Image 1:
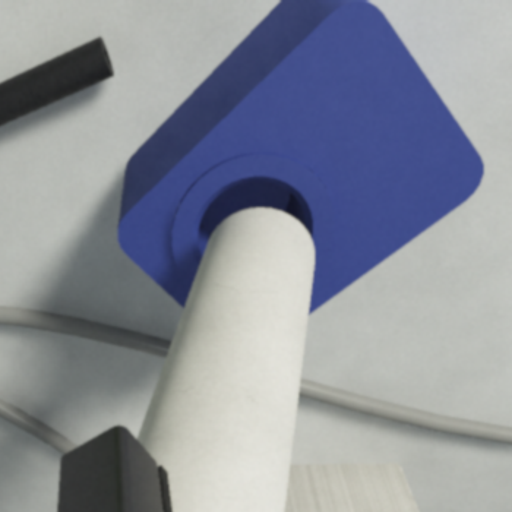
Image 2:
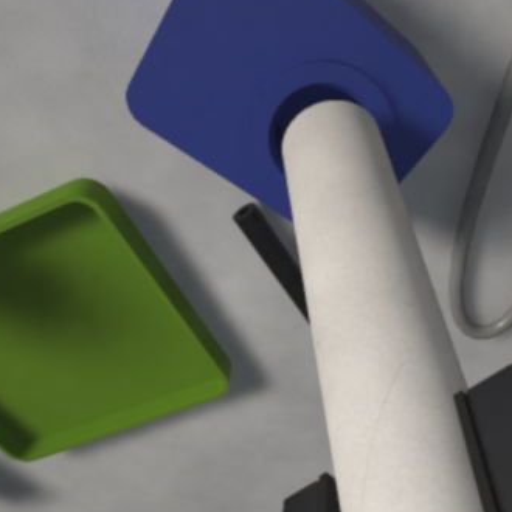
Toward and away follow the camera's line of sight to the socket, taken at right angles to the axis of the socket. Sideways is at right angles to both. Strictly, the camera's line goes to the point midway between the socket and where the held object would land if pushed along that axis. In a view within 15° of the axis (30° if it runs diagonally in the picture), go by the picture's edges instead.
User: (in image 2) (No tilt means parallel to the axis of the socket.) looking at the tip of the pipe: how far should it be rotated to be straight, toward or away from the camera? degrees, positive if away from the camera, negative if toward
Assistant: +13°
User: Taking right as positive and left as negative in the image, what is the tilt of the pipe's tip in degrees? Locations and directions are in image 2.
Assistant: -3°
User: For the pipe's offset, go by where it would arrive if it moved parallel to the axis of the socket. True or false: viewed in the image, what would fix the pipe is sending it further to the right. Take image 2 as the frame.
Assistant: False
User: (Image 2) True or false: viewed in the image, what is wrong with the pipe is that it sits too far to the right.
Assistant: True
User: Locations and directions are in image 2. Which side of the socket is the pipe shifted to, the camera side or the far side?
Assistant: The camera side, 1.1 mm.
